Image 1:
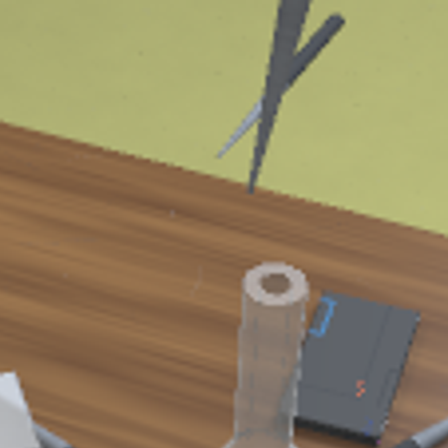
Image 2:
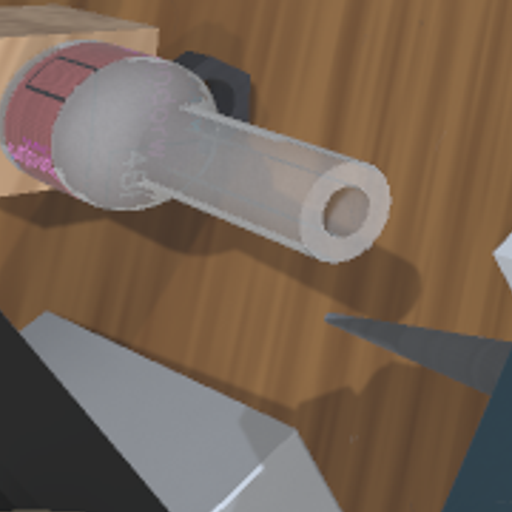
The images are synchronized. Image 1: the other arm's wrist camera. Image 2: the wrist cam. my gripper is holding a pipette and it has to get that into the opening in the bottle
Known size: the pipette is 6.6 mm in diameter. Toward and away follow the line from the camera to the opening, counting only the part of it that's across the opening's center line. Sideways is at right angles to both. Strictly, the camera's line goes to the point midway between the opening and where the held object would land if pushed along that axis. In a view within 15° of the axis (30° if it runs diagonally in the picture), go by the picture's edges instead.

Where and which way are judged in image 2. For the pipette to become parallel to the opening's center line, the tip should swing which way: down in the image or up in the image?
up
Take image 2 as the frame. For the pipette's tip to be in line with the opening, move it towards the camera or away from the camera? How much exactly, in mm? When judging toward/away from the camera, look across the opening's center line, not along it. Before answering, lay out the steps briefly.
Image 2: tip at (329, 317), opening at (346, 211)
Image 1: tip at (249, 192), opening at (275, 284)
Let g be the gap along the axis, d the offset away from image 2's camera, and s the offset downward in image 2
s ≈ 13.0 mm
In image 2 it looks 4.0 mm out along the axis: 0.57 g + 0.82 d - 0.04 s = 4.0
In image 1 it looks 19.5 mm out along the axis: 0.76 g - 0.52 d + 0.38 s = 19.5
Solving: g = 15.5 mm, d = -5.3 mm
Final answer: away, 5.3 mm
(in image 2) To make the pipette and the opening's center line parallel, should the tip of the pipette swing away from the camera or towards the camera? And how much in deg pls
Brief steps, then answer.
If it were straight, the pipette would be seen about 36° from end-on
It's seen about 28° from end-on
Its rear end leans 36 - 28 = 8° towards the camera, so its tip points away from the camera
Final answer: towards, 8°
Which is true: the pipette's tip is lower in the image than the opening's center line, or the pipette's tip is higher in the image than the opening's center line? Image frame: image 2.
lower
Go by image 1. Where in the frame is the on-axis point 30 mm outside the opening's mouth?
(284, 174)
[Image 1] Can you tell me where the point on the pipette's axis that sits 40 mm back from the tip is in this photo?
(288, 28)
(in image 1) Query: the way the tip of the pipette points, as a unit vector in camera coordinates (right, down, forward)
[-0.15, 0.71, 0.69]
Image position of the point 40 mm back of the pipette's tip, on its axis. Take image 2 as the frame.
(495, 367)
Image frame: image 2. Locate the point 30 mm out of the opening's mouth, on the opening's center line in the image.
(472, 258)
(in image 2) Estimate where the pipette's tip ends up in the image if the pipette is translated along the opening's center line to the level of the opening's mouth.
(268, 289)
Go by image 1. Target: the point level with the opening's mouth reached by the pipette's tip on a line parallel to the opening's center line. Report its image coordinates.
(246, 247)
